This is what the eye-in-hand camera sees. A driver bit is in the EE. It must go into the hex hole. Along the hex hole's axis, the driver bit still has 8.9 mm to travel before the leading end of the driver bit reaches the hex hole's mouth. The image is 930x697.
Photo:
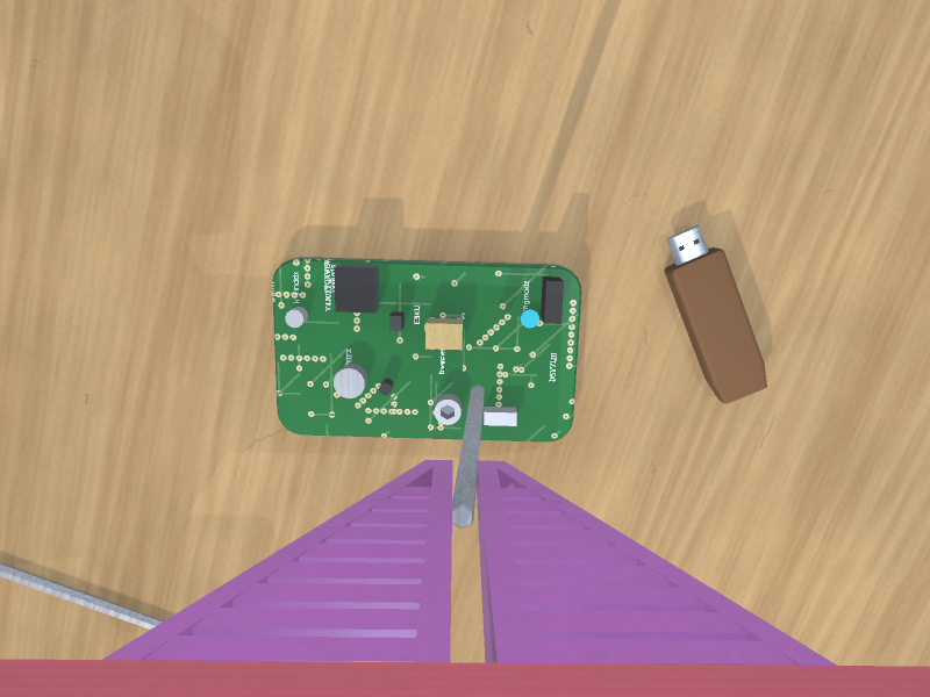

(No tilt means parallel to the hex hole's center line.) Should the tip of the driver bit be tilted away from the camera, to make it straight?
No
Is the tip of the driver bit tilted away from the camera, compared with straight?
Yes
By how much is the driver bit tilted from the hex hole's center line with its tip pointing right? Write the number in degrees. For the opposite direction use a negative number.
+2
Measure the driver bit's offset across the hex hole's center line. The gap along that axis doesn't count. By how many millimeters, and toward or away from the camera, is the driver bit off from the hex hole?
8.2 mm toward the camera.
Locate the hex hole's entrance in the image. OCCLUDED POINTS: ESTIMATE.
(447,412)
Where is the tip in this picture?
(477,391)
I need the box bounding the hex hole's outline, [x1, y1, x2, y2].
[440, 405, 454, 419]
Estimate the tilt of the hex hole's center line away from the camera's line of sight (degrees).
18°
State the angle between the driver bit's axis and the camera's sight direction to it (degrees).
14°
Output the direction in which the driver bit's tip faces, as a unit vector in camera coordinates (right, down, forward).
[0.05, -0.19, 0.98]
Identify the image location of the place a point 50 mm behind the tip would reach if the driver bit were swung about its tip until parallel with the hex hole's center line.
(479,481)
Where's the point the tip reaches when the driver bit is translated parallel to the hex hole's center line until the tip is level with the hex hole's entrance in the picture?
(477,381)
